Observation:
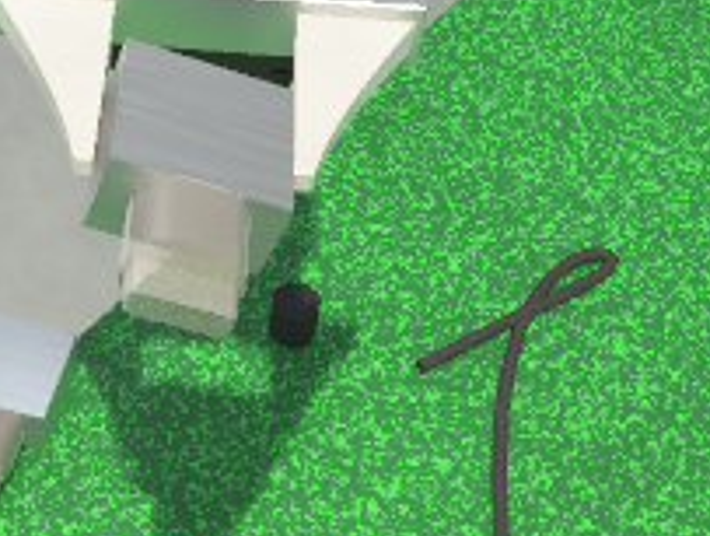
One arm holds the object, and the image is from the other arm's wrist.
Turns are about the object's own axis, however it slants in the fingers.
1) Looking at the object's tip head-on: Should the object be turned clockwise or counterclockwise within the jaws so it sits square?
counterclockwise
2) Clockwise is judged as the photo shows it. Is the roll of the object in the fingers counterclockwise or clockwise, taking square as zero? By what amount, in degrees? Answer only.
clockwise, 17 degrees
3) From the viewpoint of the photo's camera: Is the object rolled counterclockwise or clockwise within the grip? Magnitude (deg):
clockwise, 17 degrees
